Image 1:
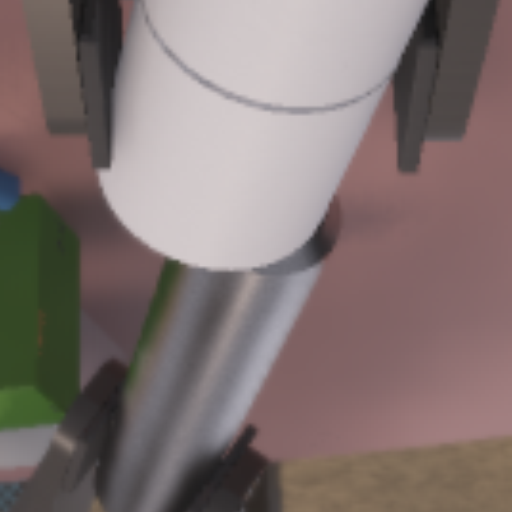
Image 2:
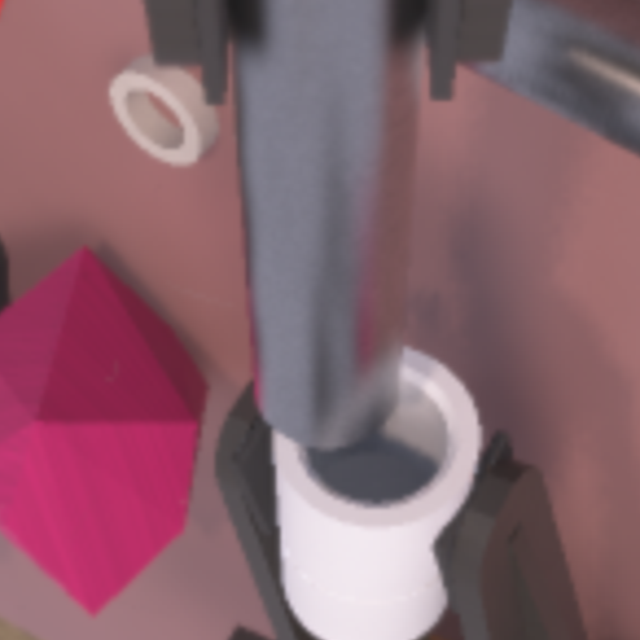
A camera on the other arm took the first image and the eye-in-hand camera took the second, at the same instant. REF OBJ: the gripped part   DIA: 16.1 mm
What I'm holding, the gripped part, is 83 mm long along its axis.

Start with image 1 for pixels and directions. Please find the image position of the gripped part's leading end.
[270, 196]
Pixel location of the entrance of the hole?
[214, 168]
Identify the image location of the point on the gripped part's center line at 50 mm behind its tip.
[183, 400]
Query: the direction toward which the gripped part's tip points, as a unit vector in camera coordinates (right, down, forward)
[0.20, -0.62, -0.76]
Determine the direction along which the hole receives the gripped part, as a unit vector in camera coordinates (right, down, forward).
[0.22, -0.64, -0.74]
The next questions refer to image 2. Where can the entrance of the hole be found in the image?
[376, 433]
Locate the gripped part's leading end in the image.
[326, 392]
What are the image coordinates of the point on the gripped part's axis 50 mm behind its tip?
[326, 114]
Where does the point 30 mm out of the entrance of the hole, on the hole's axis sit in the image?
[384, 301]
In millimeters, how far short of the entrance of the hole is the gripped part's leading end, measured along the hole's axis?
3.6 mm
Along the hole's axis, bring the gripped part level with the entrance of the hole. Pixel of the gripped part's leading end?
[327, 407]
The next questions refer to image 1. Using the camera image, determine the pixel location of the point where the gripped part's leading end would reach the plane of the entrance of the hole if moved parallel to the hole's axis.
[278, 176]
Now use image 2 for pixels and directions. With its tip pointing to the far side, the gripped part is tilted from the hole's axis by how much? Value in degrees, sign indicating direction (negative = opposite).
-2
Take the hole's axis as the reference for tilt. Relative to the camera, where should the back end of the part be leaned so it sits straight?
Toward the camera
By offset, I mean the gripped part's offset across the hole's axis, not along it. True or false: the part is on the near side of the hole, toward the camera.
False
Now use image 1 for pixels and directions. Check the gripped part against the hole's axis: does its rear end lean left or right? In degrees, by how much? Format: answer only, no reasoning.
0°
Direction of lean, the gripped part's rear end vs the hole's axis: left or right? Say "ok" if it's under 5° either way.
ok
